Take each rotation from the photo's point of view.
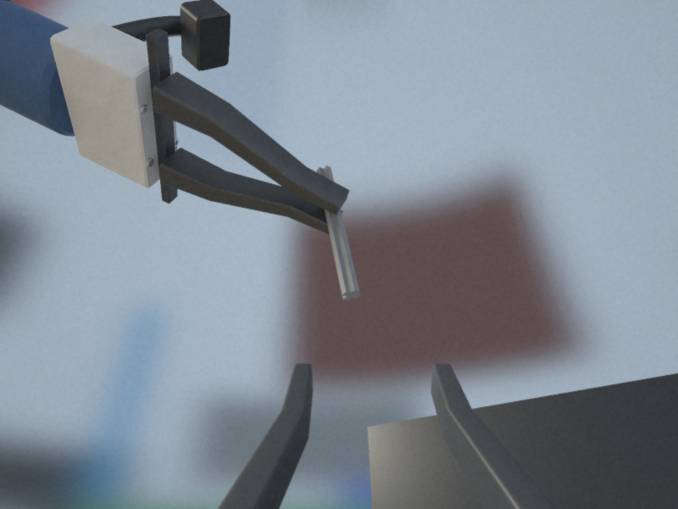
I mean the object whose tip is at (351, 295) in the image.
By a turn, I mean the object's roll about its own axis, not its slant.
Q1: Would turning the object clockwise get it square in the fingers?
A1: no
